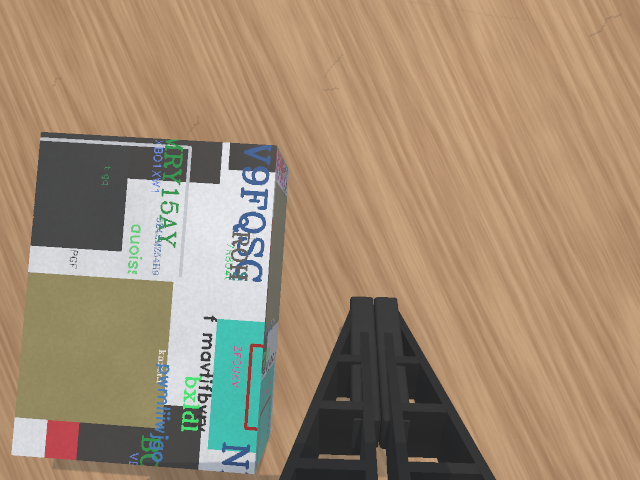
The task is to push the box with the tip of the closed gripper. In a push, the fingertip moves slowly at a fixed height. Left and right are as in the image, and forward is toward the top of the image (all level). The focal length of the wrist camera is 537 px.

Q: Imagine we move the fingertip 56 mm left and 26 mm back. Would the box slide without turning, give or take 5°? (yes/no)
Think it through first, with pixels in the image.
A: The push goes from (372, 311) to (158, 409).
In the image, it goes mostly left.
The center of mass is at (166, 295). Projected to the push's height, it's at (160, 296).
The push's line passes below the center of mass.
Pushing left, below the center of mass, turns it clockwise.
Answer: no

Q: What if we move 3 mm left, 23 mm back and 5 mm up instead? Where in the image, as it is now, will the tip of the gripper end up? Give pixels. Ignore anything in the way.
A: (362, 406)
